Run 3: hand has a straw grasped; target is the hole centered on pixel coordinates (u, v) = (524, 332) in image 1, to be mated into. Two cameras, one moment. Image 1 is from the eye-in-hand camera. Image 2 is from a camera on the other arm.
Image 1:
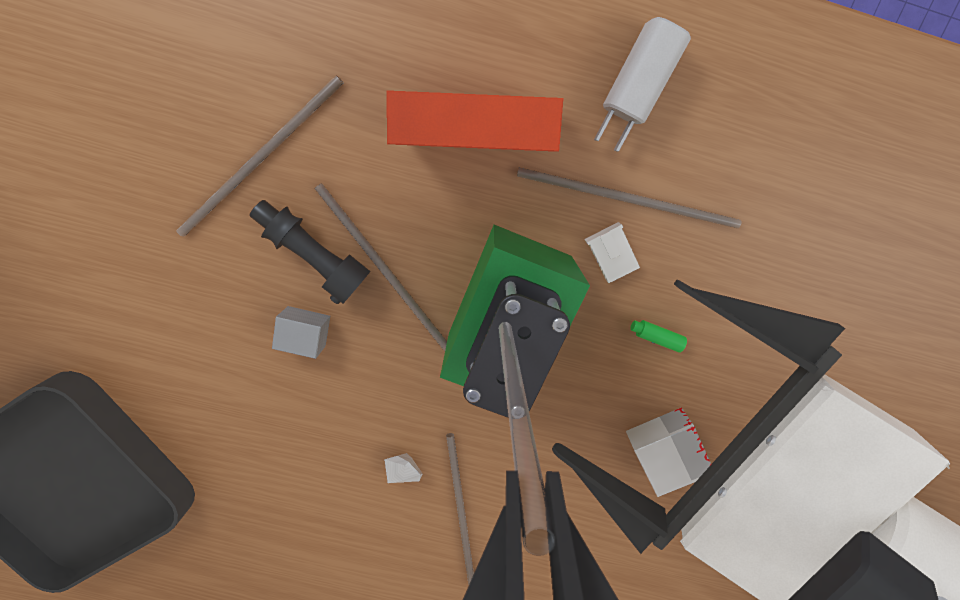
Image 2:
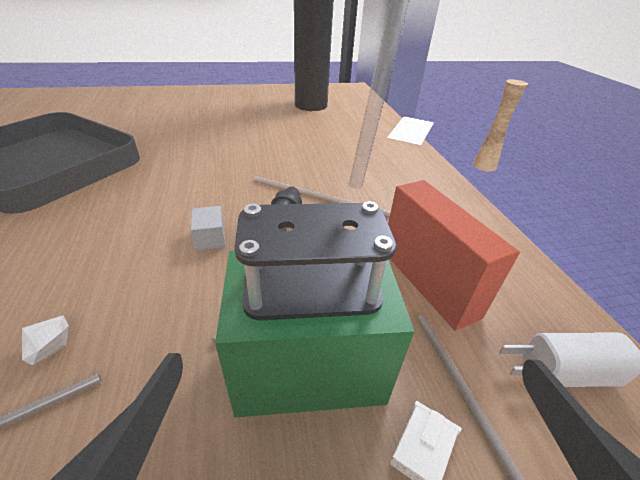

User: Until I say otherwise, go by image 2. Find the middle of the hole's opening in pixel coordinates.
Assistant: (350, 224)
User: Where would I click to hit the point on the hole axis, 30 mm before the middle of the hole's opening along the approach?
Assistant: (359, 153)
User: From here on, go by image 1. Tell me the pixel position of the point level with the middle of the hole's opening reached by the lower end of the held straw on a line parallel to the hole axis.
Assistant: (504, 319)
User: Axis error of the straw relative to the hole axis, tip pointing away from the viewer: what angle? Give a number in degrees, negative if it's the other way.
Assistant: +6
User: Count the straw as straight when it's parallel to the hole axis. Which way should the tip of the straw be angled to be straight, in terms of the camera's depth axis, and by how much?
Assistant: Toward the camera, 6°
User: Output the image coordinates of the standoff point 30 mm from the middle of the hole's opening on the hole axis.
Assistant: (528, 361)
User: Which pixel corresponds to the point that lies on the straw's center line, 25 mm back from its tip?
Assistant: (507, 345)
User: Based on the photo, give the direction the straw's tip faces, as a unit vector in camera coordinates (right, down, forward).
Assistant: [0.00, -0.20, 0.98]
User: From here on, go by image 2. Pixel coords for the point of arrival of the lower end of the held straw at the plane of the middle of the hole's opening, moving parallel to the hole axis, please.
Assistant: (352, 208)
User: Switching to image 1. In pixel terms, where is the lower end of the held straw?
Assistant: (505, 328)
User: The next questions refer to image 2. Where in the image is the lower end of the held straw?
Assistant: (355, 185)
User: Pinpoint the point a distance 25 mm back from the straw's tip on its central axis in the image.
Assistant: (370, 122)
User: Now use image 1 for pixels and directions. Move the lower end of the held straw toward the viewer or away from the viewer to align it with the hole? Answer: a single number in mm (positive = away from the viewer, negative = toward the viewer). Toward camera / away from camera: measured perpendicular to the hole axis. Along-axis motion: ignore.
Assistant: +7.8
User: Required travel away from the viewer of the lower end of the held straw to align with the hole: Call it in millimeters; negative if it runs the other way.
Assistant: +7.8
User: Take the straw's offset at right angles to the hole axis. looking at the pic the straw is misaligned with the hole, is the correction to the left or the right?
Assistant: to the right
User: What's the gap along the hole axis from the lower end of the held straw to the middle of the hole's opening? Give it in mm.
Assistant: 11.1 mm
